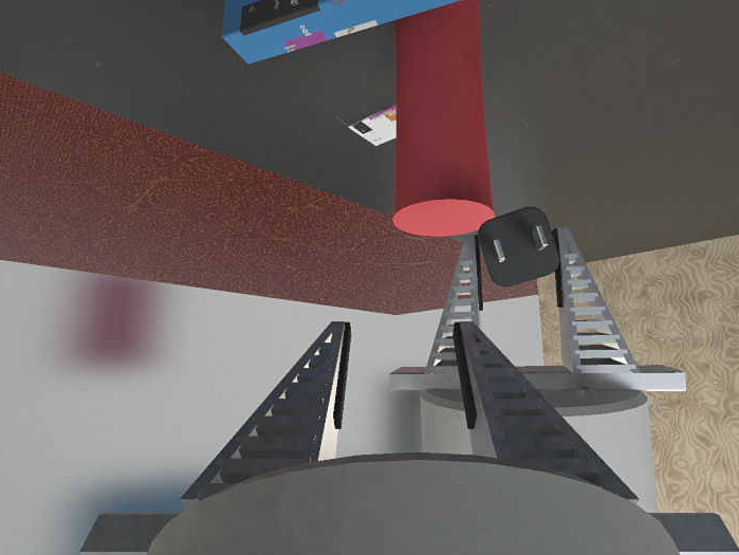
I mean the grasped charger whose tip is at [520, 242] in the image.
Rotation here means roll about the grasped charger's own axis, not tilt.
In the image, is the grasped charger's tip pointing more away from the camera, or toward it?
Toward

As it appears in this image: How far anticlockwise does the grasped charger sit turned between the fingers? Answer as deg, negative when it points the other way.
13.8

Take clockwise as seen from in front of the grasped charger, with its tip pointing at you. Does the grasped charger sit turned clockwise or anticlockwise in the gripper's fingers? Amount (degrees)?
Anticlockwise, 13.8°

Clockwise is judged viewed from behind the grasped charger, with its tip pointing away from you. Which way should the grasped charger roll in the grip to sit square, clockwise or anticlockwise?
Anticlockwise
